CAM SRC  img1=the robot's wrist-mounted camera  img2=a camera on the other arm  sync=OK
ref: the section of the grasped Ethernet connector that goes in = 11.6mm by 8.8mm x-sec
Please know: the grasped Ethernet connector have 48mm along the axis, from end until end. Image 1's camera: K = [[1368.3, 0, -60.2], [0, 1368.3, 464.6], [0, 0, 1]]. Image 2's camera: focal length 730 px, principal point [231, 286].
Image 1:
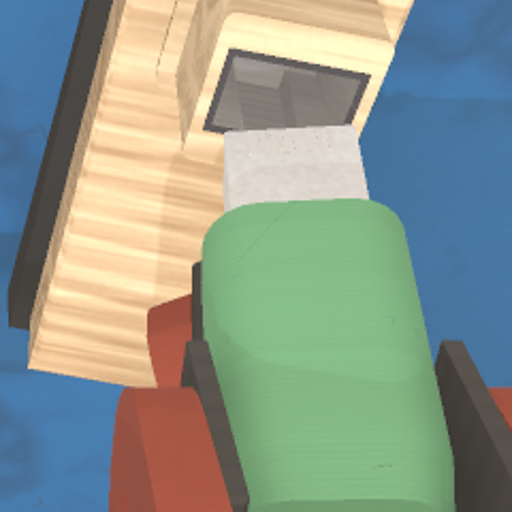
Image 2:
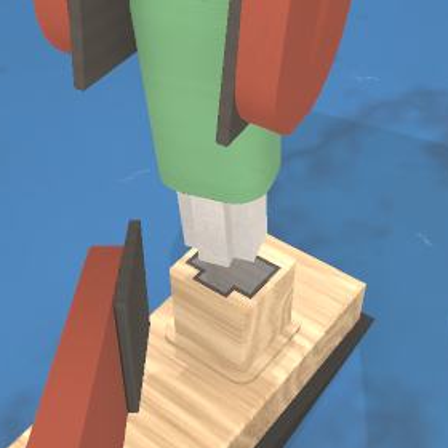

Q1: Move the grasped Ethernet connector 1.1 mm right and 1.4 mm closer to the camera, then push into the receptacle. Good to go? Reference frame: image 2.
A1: Not yet. That move goes the wrong way. Swing the grasped Ethernet connector's tail end 3° right and 3° farther from the camera, pivoting on its leading end. Turn it 16° clockwise, as seen from its tail end. Shift the grasped Ethernet connector 1.1 mm right and 1.4 mm farther from the camera. Then guide it straight in.
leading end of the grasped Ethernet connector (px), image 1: [287, 157]
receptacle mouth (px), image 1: [285, 102]
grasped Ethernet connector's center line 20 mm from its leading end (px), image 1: [304, 296]
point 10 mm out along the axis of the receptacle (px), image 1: [296, 156]
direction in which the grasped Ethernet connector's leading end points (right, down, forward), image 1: [0.10, -0.73, 0.68]
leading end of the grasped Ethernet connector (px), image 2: [226, 240]
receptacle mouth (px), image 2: [233, 265]
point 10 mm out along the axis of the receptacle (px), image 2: [232, 221]
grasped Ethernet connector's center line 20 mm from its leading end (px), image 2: [217, 143]
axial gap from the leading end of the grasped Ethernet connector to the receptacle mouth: 7.3 mm
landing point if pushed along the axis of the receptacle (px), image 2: [226, 271]
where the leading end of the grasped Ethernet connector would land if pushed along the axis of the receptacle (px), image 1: [279, 118]
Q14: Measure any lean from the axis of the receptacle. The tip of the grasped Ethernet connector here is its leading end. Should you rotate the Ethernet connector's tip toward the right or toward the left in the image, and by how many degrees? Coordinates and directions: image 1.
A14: Toward the left, 3°
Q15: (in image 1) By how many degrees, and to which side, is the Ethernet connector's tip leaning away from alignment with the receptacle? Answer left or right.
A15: 3 degrees, right
